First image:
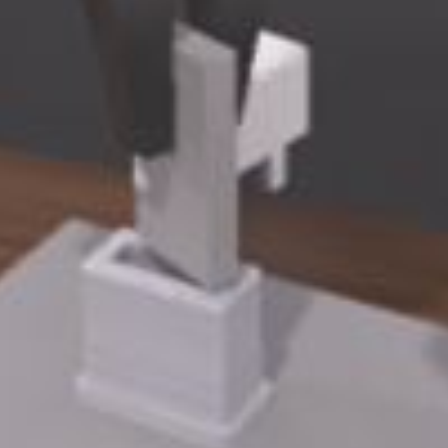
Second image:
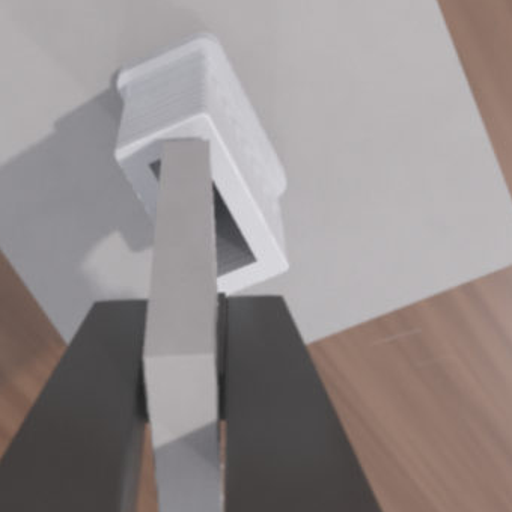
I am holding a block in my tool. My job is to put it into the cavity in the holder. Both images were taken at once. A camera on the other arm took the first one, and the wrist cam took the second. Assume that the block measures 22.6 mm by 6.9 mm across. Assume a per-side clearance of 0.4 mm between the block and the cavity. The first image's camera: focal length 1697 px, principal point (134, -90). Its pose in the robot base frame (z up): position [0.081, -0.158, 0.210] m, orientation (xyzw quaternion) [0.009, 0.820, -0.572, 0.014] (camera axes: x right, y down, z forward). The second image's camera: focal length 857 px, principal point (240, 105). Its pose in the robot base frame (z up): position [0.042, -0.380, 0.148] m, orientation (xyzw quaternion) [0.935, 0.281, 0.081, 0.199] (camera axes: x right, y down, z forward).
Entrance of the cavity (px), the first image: (170, 265)
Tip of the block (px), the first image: (187, 258)
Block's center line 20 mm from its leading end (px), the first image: (184, 165)
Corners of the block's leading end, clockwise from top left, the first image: (137, 239), (166, 228), (238, 277), (209, 290)
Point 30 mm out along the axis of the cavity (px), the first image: (165, 125)
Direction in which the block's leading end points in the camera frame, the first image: [0.03, 0.94, 0.35]
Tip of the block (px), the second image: (190, 206)
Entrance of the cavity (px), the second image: (204, 214)
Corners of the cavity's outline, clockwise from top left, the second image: (147, 164), (193, 144), (257, 261), (214, 278)
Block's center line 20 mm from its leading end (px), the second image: (189, 286)
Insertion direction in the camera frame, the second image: [-0.04, -0.42, 0.91]
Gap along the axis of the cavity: 0.2 cm
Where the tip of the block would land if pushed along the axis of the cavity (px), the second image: (191, 198)
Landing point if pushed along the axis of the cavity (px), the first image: (187, 268)

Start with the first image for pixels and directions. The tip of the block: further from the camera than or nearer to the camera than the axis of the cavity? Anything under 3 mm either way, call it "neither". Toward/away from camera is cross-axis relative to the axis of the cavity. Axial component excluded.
neither

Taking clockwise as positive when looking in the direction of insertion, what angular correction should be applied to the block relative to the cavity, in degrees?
-23°

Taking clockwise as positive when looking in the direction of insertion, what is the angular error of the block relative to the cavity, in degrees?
23°

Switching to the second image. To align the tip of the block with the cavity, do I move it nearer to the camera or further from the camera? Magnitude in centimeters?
0.3 cm further

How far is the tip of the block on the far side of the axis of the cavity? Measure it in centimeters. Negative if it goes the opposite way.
-0.3
